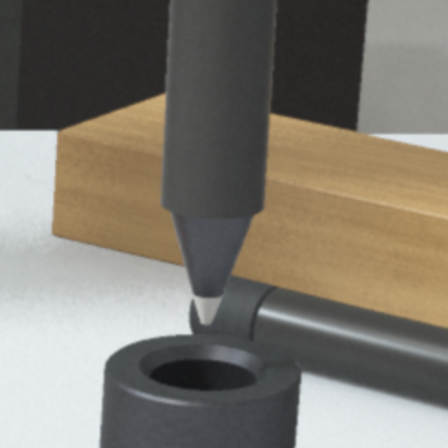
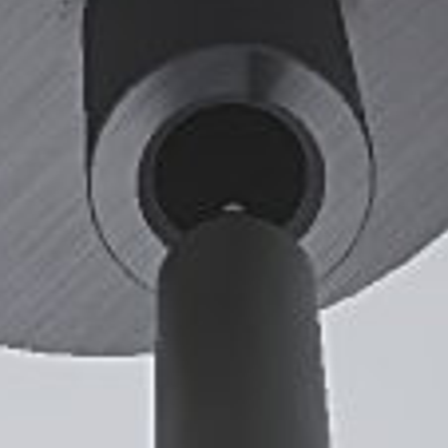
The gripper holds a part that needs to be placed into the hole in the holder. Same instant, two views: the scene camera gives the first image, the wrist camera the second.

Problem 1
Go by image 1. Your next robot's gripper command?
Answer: It's lined up and straight, so push it straight in.
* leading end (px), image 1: (206, 322)
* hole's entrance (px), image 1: (204, 367)
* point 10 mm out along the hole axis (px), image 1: (209, 297)
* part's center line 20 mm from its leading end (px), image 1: (214, 179)
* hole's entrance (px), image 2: (231, 182)
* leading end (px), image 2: (232, 211)
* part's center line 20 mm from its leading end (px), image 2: (236, 308)
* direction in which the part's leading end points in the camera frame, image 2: [-0.01, -0.52, 0.85]
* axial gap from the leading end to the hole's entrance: 6.3 mm
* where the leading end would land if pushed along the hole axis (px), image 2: (229, 183)
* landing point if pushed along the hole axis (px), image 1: (203, 366)
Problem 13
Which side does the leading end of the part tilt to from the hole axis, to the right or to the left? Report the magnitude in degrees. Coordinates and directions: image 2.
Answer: right, 2°
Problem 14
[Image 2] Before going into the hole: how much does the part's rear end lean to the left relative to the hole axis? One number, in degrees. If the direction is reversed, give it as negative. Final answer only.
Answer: 2
